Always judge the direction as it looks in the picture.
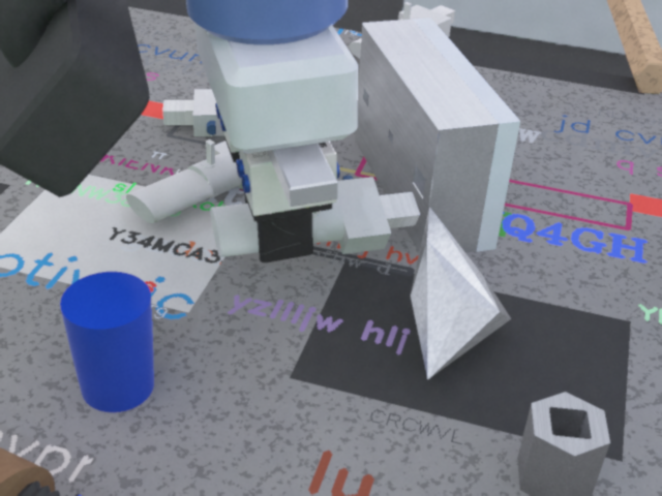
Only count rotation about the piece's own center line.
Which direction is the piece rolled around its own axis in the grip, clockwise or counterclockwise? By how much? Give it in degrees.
23° clockwise
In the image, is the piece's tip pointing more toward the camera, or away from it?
away
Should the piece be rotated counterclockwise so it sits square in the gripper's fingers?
yes
